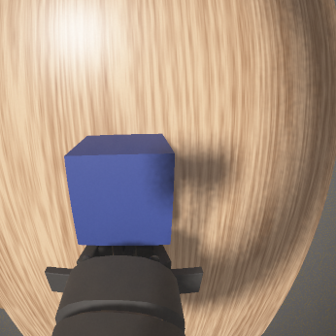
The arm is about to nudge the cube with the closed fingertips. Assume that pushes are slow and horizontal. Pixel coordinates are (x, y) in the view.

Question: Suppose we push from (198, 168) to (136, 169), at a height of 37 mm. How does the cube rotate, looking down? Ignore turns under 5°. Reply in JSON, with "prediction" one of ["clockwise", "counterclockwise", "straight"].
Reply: {"prediction": "counterclockwise"}
